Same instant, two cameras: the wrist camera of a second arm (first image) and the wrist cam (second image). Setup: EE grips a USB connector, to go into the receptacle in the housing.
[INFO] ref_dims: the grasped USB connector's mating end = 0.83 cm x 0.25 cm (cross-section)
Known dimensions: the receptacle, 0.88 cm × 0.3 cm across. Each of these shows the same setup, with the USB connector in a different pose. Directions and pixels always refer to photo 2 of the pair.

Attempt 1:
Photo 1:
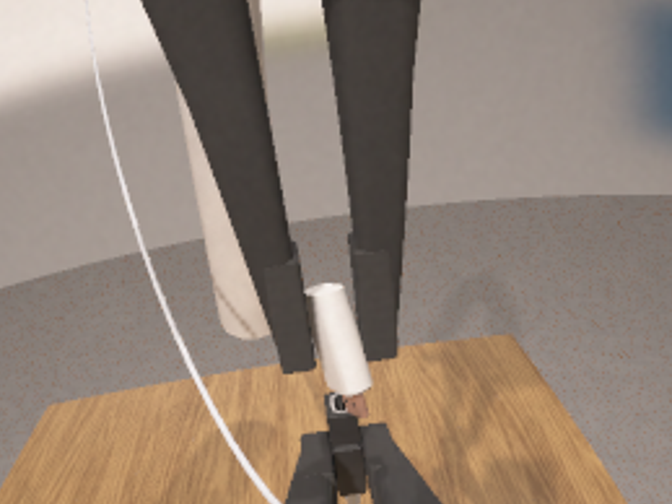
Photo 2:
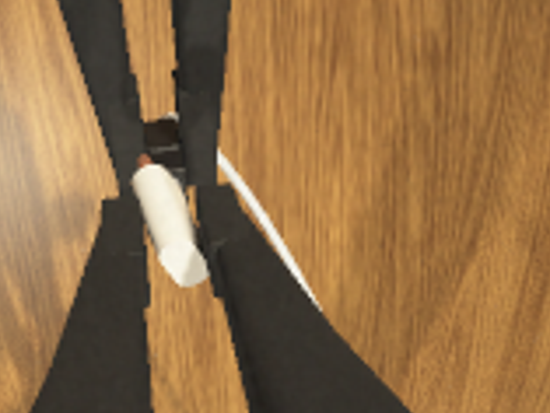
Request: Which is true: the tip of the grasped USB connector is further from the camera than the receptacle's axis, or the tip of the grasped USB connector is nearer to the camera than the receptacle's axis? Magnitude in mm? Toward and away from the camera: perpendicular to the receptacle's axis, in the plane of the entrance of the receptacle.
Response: nearer, 8.5 mm
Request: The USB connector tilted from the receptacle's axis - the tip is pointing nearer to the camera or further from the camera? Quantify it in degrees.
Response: nearer, 4°
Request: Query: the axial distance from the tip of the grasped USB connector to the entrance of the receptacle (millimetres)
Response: 0.8 mm

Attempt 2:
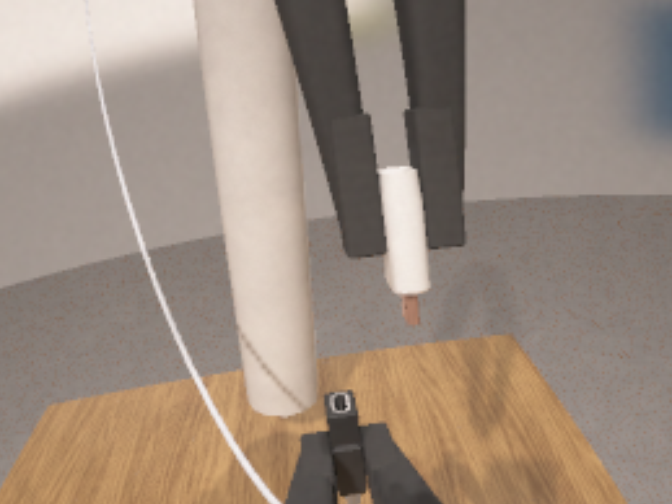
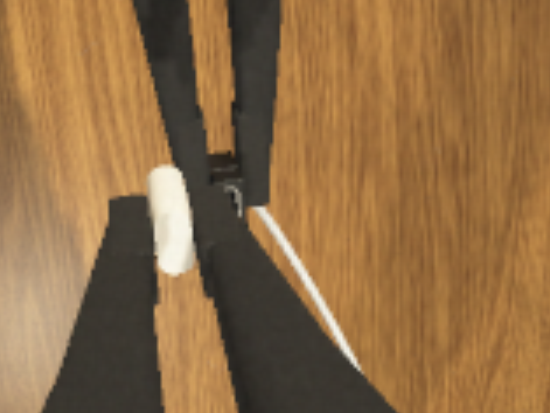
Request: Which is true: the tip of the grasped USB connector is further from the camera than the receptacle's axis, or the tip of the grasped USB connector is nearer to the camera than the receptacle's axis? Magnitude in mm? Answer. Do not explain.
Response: nearer, 19.5 mm
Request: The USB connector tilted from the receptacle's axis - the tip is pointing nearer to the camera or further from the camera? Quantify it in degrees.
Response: 0°
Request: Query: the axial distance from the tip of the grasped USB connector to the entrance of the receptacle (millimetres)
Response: 24.9 mm

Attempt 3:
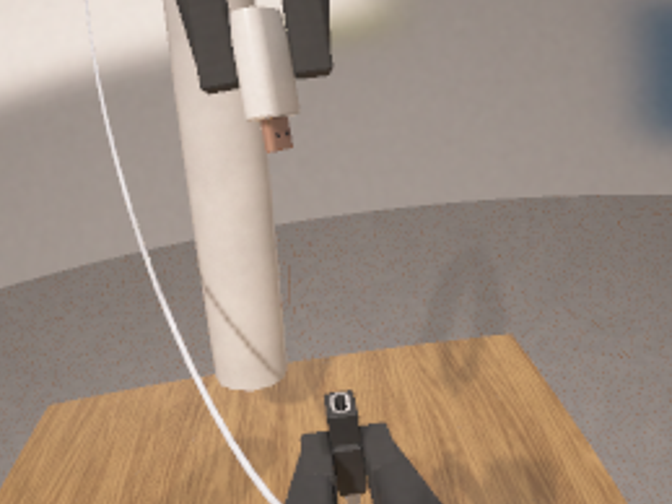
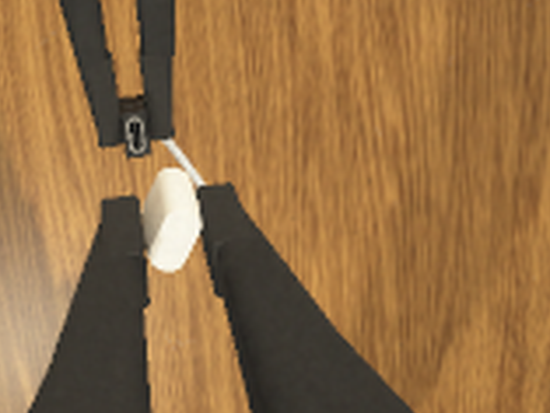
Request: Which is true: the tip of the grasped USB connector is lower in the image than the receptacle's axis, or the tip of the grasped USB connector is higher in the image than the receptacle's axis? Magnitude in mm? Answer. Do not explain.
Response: higher, 4.6 mm
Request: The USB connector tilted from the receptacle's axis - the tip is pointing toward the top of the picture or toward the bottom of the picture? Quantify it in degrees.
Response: up, 1°
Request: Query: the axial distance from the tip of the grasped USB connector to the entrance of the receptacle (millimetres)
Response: 60.9 mm

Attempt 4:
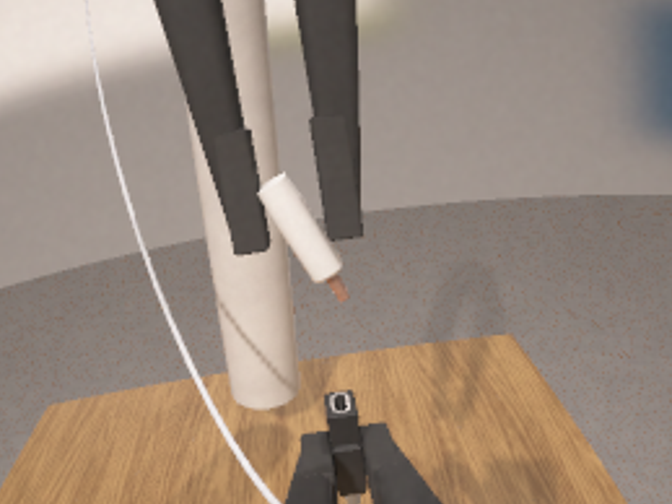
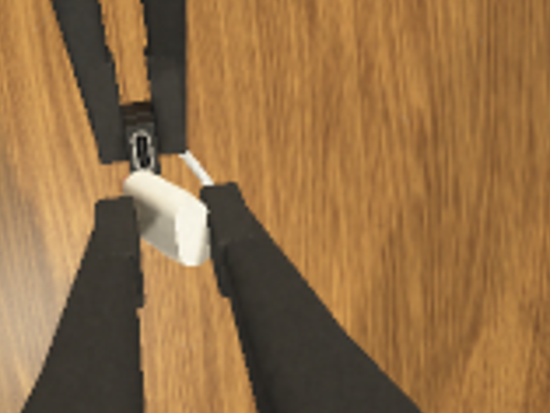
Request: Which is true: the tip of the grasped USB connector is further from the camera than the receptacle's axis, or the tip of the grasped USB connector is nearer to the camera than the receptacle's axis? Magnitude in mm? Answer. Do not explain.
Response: further, 0.3 mm
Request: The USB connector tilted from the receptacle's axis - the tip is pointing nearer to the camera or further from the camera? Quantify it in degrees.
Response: further, 4°
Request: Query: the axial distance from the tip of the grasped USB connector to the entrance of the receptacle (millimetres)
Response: 26.6 mm

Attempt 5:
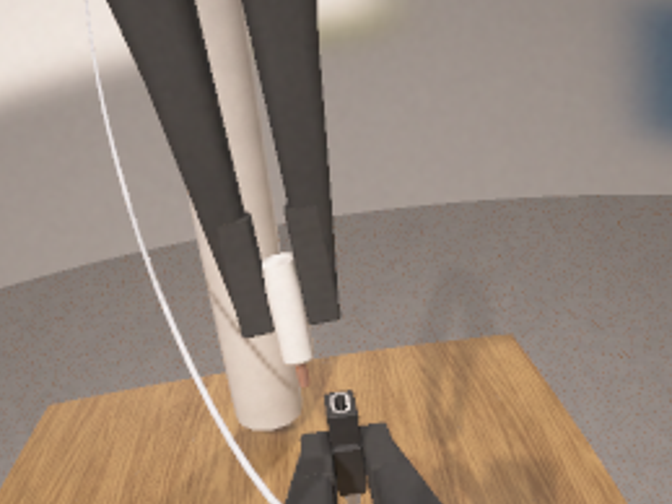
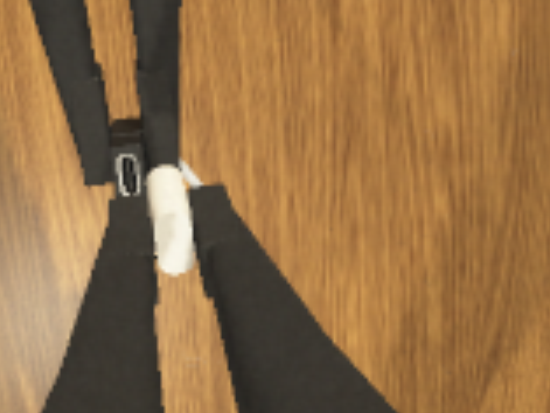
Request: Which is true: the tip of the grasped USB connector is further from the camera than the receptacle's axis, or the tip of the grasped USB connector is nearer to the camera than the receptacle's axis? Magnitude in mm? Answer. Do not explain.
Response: nearer, 0.7 mm
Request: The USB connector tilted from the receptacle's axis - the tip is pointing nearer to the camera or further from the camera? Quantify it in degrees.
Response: 0°
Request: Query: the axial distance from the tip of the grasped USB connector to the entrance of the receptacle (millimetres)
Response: 6.9 mm

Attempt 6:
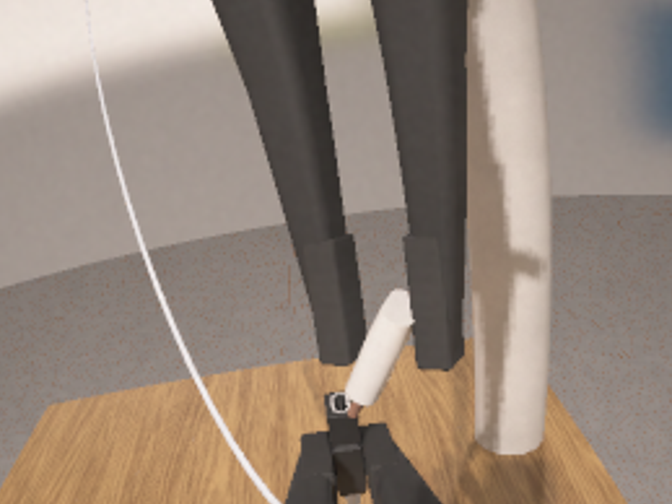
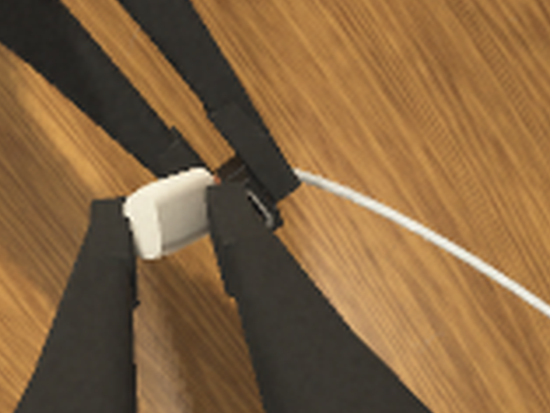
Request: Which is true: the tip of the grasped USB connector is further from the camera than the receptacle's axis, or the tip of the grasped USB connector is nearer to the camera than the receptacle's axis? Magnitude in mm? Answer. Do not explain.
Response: nearer, 6.6 mm
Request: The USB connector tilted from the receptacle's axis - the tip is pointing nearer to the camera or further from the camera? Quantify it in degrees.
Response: further, 14°
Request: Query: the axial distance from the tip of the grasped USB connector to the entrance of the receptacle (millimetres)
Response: 2.6 mm
